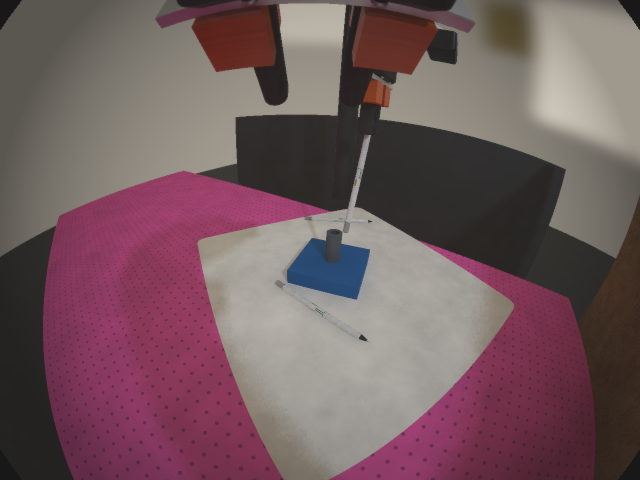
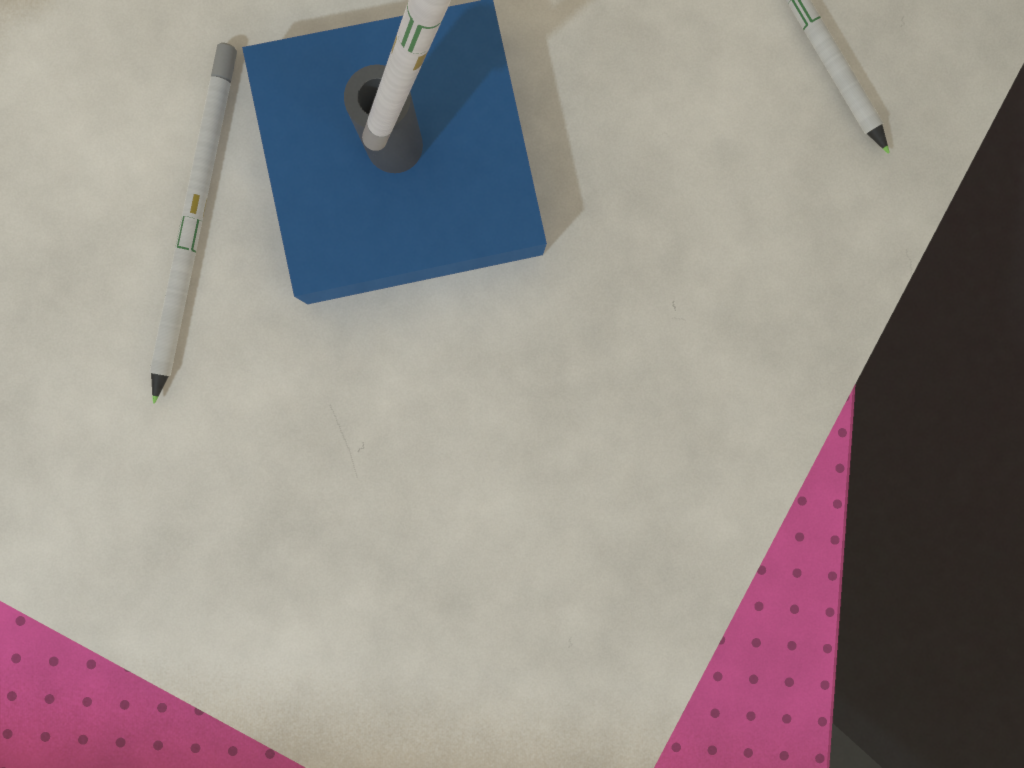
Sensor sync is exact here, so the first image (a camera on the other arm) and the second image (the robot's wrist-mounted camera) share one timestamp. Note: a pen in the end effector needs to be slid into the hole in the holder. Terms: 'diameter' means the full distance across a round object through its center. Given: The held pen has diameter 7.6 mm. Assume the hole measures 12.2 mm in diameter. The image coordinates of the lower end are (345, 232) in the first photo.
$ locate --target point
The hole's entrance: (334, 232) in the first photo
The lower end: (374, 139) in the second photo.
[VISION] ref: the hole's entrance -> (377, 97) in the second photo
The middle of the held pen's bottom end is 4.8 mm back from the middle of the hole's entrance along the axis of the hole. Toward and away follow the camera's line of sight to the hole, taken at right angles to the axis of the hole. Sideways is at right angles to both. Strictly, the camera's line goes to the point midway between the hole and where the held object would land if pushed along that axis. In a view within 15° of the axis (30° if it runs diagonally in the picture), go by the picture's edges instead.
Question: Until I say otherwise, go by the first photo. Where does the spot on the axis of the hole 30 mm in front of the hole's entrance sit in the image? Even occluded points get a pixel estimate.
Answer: (336, 211)

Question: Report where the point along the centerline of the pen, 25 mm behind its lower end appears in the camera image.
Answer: (349, 213)

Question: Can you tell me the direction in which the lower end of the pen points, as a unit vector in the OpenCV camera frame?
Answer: [-0.21, 0.94, 0.27]

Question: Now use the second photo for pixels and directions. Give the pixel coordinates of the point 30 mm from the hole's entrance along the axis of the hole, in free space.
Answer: (361, 51)

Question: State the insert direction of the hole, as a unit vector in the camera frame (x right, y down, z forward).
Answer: [-0.03, 0.04, 1.00]

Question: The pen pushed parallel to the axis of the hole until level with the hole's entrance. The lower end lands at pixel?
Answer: (376, 144)

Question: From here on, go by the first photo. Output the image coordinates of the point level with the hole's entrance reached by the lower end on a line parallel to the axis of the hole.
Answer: (344, 235)

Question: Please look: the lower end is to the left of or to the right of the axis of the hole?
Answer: Right

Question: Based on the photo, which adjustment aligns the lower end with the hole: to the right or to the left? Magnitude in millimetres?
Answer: 14.0 mm left

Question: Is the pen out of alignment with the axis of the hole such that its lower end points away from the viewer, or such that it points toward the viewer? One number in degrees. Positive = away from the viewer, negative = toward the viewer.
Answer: -14

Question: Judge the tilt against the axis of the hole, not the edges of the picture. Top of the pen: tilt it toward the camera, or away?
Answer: Toward

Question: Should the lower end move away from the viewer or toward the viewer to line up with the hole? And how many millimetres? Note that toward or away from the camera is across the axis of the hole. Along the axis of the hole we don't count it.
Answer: 6.3 mm away

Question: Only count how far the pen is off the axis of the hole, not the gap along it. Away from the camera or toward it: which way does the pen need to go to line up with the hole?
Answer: away

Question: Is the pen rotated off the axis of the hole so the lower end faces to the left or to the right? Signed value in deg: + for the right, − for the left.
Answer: -8

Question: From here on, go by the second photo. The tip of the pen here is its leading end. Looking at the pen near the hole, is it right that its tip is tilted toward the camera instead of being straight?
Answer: No

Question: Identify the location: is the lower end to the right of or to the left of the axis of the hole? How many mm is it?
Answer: 5.7 mm left

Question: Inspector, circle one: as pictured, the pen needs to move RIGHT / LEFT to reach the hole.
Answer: Right
